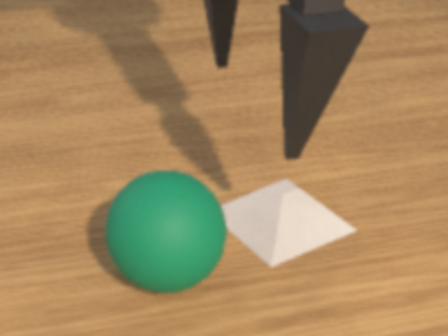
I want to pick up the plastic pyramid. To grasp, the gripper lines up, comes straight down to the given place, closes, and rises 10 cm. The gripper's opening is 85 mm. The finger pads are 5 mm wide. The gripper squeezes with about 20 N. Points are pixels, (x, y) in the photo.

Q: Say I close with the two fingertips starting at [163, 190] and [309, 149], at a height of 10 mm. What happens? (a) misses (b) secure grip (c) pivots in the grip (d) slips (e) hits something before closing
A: a
